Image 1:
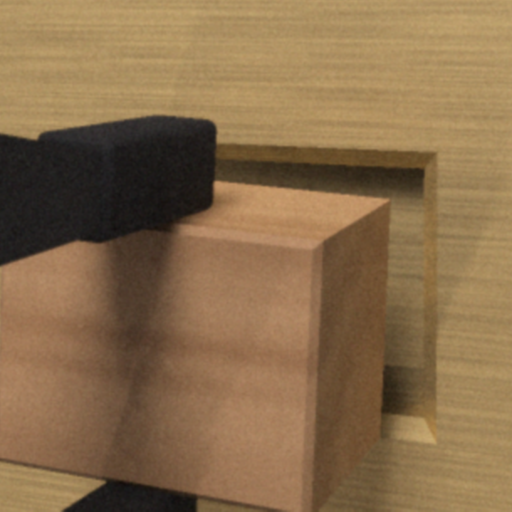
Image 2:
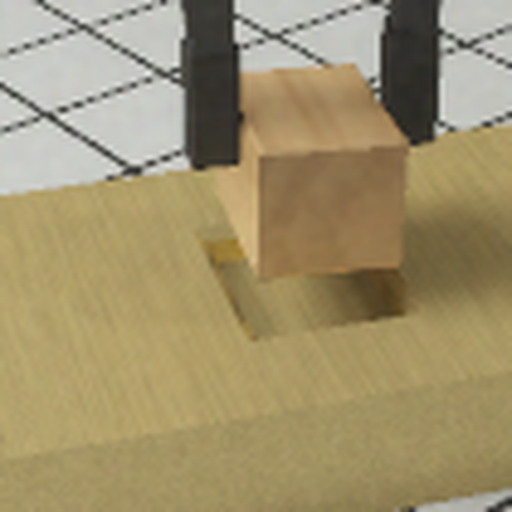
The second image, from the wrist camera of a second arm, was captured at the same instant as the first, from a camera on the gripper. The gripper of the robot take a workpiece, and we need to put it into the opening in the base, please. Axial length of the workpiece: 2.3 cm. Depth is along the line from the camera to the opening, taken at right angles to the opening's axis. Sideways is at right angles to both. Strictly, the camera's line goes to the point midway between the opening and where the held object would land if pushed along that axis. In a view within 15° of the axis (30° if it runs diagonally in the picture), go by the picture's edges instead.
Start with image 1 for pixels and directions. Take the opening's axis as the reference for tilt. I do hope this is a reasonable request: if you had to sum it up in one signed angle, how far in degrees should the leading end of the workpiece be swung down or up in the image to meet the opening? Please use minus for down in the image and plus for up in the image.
-3°
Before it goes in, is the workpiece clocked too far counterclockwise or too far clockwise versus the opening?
clockwise
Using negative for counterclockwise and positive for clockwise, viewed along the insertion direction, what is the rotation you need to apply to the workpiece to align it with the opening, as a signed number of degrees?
-3°
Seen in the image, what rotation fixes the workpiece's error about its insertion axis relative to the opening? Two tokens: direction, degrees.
anticlockwise 3
